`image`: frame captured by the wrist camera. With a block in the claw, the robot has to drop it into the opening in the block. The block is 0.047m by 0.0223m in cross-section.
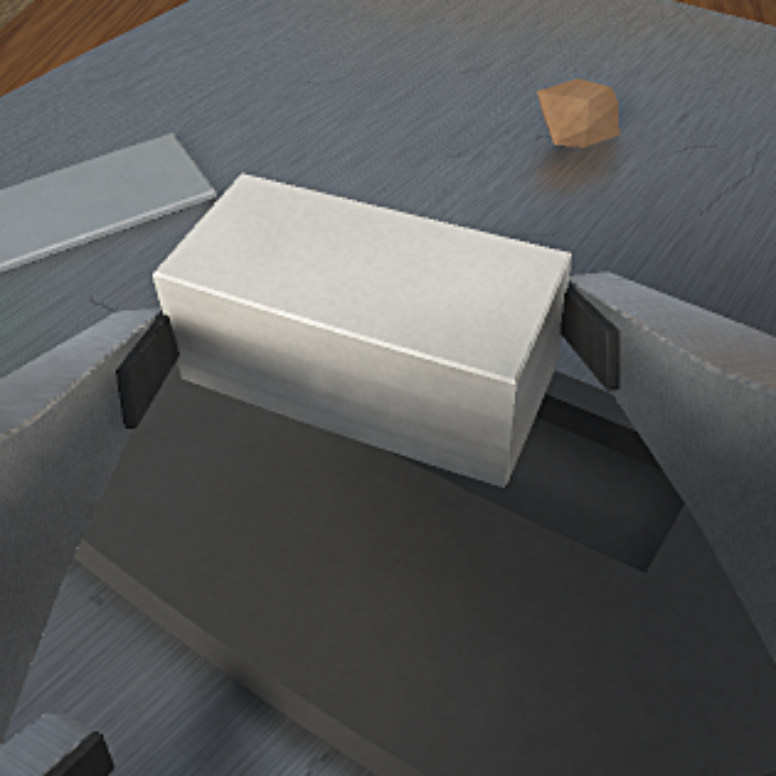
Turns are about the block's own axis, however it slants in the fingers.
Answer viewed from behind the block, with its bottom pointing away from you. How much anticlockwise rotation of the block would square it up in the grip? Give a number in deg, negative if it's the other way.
28
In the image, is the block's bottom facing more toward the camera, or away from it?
Away
